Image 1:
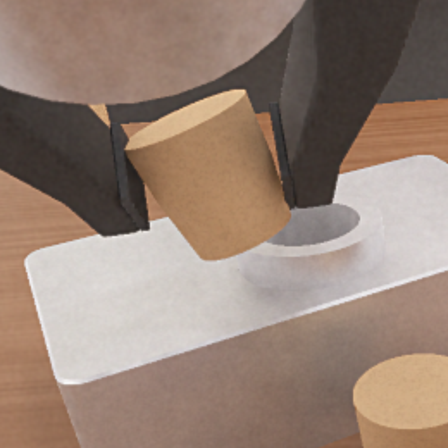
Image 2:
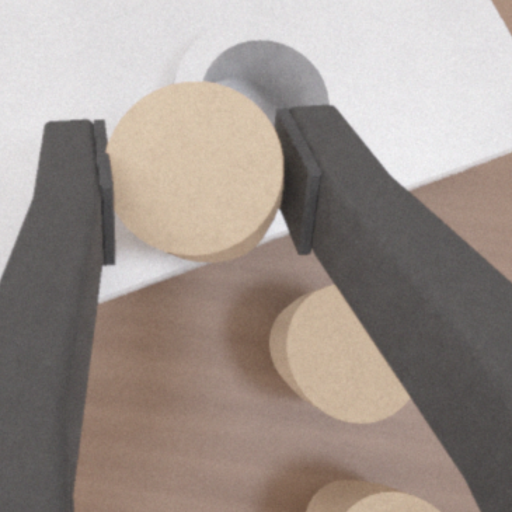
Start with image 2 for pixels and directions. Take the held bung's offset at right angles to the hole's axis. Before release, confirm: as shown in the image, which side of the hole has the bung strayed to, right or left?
Left
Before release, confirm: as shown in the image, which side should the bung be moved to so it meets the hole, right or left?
Right
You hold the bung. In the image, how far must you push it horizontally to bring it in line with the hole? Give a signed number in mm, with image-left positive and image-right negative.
-15 mm
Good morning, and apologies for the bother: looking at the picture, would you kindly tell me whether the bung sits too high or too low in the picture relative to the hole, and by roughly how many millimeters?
Too low, by 25 mm
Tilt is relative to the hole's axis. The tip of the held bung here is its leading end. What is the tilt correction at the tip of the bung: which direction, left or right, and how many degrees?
Left, 16°
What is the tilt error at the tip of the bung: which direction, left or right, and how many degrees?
Right, 16°
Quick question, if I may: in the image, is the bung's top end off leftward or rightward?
It is off 16° leftward.
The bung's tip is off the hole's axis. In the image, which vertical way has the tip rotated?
Down
